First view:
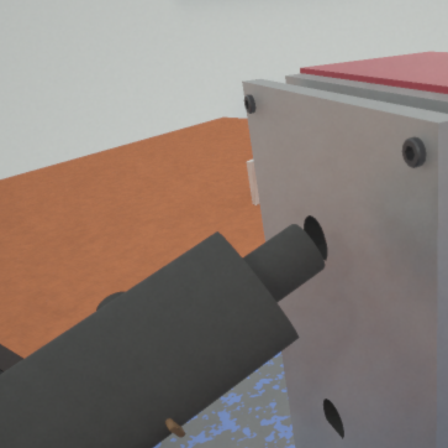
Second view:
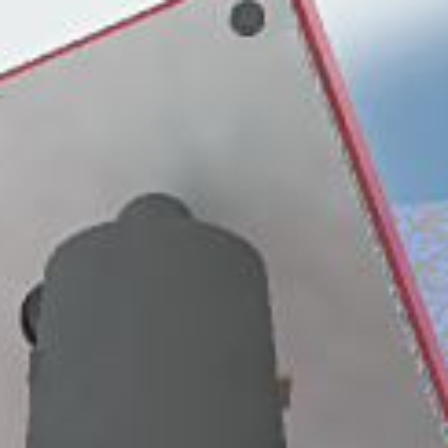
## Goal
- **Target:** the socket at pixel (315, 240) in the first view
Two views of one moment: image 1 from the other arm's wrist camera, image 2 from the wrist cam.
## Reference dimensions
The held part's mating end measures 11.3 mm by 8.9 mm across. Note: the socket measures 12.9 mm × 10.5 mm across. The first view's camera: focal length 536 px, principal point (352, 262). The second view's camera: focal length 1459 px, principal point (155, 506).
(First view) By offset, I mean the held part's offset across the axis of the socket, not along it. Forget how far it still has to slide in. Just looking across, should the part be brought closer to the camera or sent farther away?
farther away
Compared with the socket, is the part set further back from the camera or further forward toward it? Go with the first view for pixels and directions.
Further forward
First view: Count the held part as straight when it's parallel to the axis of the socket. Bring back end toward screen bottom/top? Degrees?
Toward screen top, 18.4°
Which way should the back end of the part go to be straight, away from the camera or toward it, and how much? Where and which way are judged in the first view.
Toward the camera, 10.1 degrees.
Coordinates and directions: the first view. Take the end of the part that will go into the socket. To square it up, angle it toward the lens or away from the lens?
Away from the lens
